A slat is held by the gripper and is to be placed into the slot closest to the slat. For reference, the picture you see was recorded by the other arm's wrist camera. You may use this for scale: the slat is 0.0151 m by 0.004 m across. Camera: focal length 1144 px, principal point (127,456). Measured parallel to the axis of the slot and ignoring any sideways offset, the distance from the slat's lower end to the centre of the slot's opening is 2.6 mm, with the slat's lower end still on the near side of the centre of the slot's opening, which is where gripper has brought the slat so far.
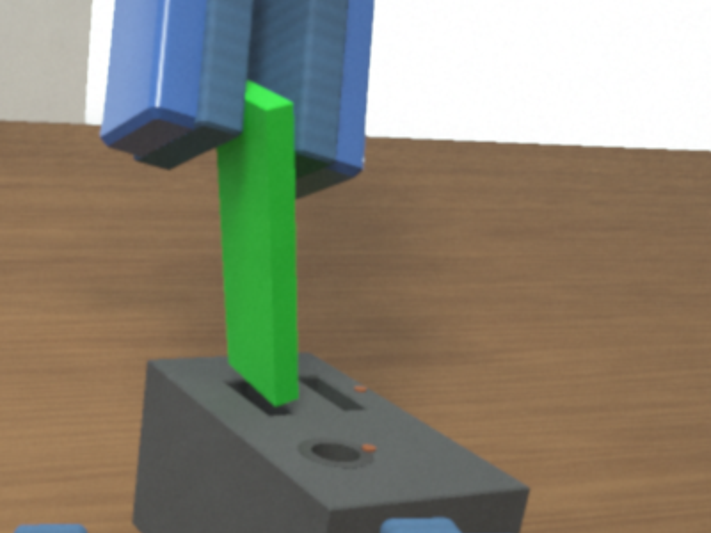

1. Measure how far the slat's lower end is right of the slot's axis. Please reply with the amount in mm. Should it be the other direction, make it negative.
0.2
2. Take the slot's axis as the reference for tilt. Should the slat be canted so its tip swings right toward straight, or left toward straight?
Left
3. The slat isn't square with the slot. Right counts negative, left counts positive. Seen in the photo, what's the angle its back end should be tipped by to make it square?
-8°
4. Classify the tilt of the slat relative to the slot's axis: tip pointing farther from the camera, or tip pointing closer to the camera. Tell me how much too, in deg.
farther, 14°
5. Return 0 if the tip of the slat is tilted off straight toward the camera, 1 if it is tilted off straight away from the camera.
1
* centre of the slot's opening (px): (259,396)
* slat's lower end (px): (262,381)
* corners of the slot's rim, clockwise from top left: (223,380), (248,379), (296,413), (270,415)
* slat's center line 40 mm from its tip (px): (253,134)
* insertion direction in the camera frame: [-0.08, 0.92, 0.39]
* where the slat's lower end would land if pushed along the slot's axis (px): (260,396)
